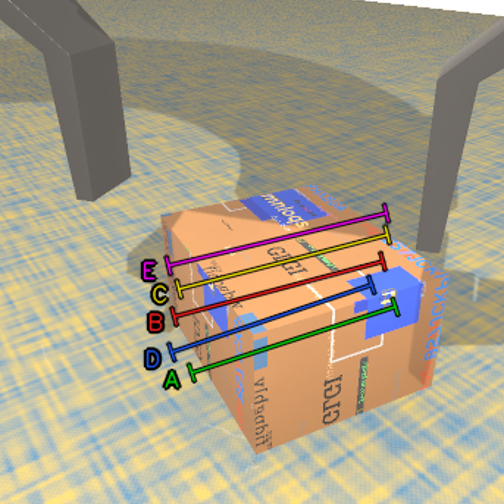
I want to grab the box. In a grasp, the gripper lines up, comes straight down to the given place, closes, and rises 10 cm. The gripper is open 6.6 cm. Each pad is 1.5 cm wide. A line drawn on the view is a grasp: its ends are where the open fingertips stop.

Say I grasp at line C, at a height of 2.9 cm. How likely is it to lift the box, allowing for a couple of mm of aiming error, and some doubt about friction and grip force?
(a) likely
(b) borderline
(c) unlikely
a
